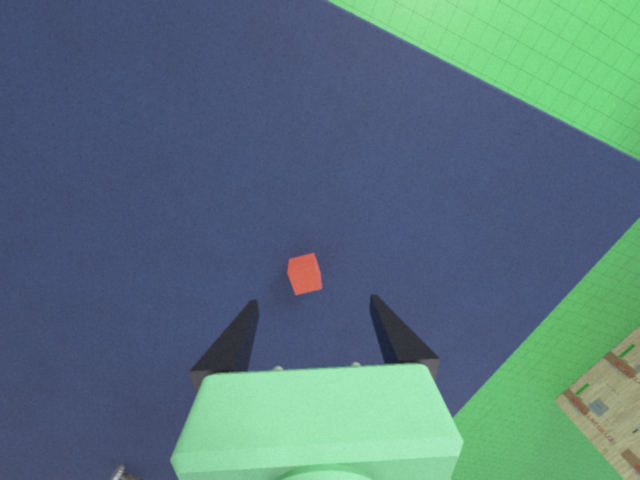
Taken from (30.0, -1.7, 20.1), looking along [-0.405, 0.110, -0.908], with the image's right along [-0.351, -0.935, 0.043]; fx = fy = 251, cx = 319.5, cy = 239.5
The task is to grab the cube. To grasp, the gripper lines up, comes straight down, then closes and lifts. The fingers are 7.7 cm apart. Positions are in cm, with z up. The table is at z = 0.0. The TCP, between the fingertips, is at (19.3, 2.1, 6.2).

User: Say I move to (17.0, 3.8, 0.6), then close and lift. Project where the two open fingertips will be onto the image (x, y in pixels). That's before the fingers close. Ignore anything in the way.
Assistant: (263, 291) and (345, 288)

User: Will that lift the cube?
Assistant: No.
